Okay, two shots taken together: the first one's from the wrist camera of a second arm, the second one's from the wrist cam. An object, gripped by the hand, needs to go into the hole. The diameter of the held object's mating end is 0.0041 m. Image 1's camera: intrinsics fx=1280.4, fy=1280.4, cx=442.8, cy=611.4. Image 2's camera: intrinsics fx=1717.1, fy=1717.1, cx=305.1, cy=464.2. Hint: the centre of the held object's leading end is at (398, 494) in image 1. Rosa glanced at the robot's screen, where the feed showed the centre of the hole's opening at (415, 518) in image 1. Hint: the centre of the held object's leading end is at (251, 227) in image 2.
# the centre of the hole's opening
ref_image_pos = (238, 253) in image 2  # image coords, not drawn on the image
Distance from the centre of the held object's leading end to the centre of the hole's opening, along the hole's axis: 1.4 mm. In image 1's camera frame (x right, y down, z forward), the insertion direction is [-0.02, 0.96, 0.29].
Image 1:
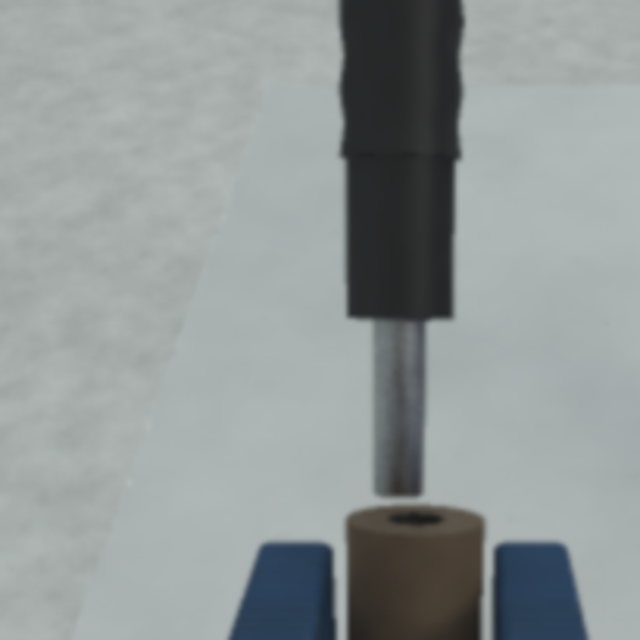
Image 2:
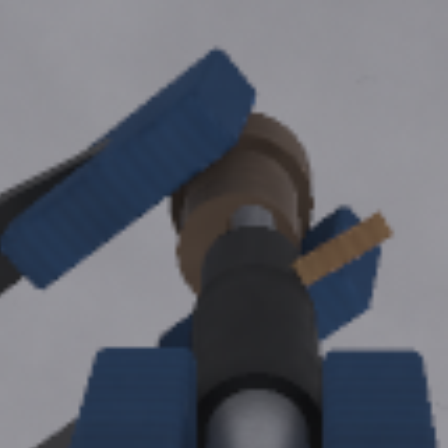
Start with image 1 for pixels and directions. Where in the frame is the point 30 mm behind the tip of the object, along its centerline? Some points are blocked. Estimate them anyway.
(401, 91)

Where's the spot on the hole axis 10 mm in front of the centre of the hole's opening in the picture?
(417, 389)

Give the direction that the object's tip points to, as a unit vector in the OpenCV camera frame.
[-0.02, 0.97, 0.26]

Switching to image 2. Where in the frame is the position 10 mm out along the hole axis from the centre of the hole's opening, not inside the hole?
(235, 291)

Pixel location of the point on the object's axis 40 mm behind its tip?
(256, 397)

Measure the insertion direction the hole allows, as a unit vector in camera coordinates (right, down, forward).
[-0.01, -0.43, 0.90]

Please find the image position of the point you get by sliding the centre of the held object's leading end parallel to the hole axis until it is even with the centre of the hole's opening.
(252, 222)

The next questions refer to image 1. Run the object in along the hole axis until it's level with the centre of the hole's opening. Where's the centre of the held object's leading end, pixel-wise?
(398, 511)

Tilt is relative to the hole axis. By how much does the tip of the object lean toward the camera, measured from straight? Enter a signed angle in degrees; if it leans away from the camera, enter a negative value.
2°

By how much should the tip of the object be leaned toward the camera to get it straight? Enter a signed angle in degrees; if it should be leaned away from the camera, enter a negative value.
-2°

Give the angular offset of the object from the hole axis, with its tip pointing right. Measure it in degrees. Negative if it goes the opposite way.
0

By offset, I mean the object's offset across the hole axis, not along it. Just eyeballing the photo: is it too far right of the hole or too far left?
It's too far left.

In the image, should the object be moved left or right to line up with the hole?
Right

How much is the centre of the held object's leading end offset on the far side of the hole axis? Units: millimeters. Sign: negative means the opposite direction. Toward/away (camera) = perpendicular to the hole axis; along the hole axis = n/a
3

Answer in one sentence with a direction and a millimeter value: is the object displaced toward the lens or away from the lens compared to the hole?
It is displaced 3 mm away from the lens.

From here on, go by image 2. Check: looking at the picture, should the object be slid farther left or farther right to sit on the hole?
Farther left
